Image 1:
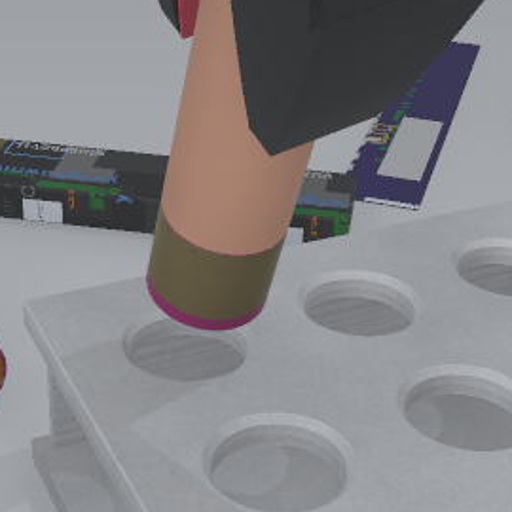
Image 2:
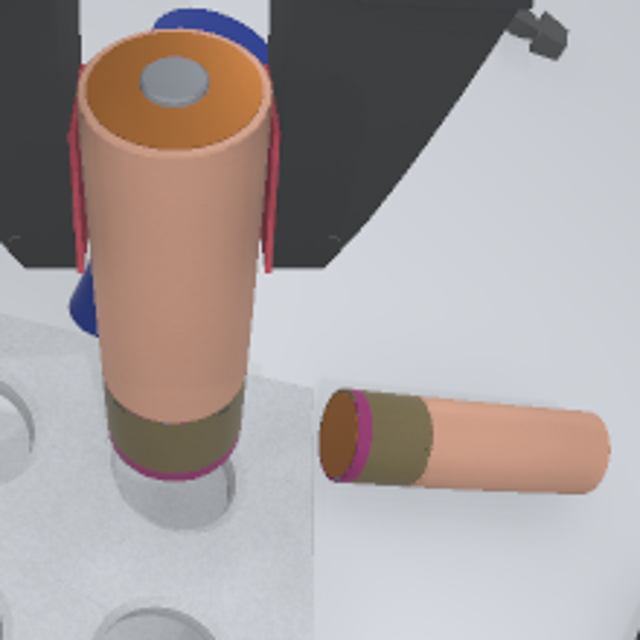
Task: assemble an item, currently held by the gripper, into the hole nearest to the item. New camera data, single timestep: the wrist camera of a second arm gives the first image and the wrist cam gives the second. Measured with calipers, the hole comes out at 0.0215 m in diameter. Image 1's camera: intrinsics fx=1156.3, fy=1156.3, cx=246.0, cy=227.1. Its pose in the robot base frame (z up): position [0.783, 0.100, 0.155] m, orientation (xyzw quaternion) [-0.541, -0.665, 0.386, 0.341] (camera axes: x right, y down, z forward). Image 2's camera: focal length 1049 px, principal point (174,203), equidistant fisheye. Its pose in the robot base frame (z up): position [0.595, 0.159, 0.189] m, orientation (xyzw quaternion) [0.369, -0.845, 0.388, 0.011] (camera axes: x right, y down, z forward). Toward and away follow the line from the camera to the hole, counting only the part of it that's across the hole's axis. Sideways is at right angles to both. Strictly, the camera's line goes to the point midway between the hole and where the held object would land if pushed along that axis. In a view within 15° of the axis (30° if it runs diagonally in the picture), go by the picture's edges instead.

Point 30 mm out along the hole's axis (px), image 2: (242,377)
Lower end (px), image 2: (174,424)
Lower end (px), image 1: (206,285)
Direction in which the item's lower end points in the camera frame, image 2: [0.00, 0.67, 0.74]
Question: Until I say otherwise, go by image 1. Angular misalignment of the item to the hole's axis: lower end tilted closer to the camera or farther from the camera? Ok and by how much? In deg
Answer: 16° farther
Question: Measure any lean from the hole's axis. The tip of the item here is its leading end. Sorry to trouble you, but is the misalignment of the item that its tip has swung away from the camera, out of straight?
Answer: Yes
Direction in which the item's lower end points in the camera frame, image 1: [-0.19, 0.71, 0.67]
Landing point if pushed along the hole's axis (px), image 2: (147,466)
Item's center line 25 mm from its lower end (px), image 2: (174,332)
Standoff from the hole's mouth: 14.7 mm
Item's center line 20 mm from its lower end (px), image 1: (228,200)
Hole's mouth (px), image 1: (188,341)
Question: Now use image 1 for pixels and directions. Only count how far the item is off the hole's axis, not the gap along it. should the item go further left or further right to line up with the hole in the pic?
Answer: further left
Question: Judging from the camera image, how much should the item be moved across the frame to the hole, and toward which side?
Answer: 3.0 mm toward the left
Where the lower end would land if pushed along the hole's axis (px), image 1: (205,356)
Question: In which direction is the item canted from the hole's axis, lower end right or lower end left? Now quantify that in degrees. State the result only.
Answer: 9° left
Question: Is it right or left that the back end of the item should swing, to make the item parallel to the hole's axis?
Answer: Left
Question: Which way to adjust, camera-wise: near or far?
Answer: Far.
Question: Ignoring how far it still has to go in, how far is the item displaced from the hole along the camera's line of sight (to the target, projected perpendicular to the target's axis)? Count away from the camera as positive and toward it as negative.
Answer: -4.8 mm
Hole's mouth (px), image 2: (179,469)
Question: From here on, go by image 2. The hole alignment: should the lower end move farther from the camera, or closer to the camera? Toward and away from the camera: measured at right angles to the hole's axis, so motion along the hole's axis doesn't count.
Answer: Farther
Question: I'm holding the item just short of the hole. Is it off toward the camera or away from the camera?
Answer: It's off toward the camera.
